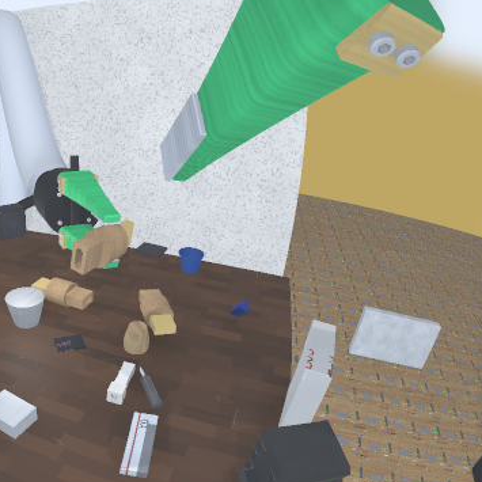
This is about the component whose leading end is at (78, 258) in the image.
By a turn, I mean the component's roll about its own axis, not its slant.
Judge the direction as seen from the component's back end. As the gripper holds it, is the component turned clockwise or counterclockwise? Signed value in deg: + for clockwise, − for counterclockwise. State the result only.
-8.7
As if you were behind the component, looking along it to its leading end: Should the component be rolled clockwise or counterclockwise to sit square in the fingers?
clockwise
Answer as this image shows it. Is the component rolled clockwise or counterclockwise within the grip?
clockwise
